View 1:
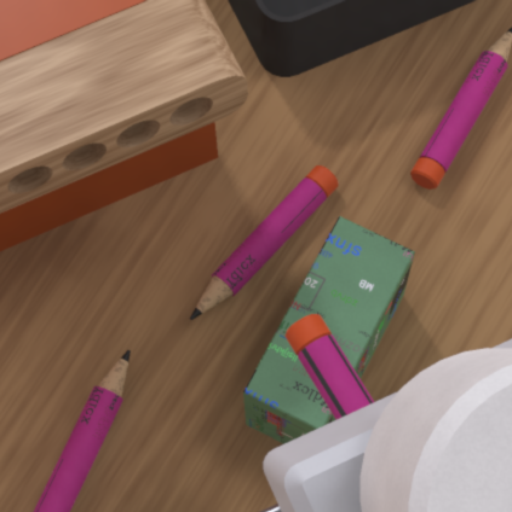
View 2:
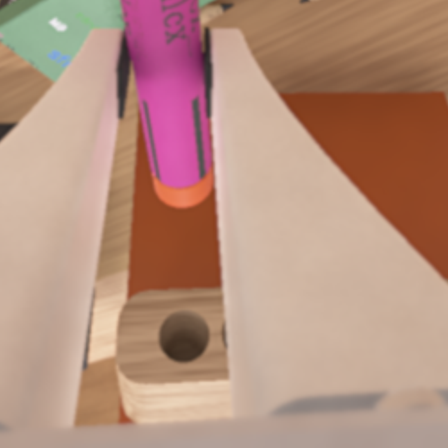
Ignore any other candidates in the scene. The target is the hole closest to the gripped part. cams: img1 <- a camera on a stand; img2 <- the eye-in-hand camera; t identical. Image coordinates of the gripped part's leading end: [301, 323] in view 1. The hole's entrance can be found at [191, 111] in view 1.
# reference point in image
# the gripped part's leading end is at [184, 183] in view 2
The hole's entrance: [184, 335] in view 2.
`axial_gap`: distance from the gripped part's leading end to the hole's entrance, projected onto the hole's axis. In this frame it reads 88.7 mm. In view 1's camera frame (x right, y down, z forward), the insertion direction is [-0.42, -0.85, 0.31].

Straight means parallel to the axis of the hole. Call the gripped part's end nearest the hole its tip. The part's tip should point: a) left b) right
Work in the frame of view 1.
b
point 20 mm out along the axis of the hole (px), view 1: [214, 157]
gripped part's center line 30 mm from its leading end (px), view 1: [347, 398]
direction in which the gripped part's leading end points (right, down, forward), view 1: [-0.50, -0.82, 0.29]
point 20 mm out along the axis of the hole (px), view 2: [184, 308]
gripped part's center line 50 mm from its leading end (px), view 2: [164, 33]
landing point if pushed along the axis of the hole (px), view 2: [182, 336]
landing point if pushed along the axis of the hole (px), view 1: [193, 110]
